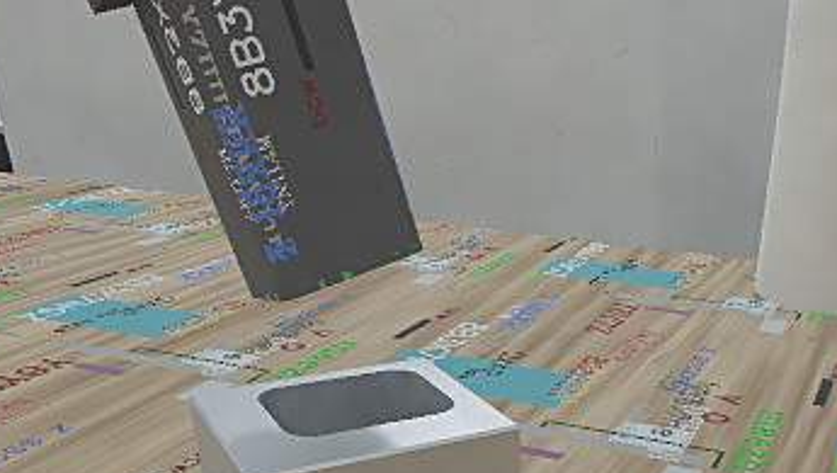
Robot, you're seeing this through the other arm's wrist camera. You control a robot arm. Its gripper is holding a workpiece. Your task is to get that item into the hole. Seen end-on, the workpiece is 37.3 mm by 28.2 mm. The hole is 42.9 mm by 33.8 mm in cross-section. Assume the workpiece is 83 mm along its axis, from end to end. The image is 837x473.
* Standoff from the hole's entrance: 28 mm
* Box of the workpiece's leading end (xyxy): [247, 247, 429, 303]
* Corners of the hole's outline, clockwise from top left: (250,391), (409,366), (465,409), (292,441)
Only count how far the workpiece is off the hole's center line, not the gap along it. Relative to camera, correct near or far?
Near
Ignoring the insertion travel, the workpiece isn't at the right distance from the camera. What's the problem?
It's too far from the camera.
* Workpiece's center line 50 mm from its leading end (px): (252,38)
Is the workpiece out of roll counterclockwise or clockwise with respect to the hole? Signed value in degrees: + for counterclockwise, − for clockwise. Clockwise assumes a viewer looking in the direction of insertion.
+4
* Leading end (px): (336,273)
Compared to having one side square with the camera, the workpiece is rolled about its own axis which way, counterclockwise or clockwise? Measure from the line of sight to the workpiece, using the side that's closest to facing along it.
Counterclockwise
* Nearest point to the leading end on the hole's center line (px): (346,284)
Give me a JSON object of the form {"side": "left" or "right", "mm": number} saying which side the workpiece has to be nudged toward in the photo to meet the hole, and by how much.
{"side": "right", "mm": 2}
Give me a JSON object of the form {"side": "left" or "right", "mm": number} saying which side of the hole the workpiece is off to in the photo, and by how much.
{"side": "left", "mm": 2}
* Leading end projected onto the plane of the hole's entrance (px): (346,386)
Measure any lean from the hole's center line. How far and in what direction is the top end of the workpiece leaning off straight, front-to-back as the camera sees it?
6° away from the camera
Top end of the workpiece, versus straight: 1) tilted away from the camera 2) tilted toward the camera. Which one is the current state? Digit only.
1
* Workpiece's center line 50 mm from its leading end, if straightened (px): (315,29)
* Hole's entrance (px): (356,400)
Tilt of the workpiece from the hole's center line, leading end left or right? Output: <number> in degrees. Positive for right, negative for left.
+15
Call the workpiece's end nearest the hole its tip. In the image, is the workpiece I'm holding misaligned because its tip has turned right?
Yes
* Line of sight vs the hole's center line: 69°
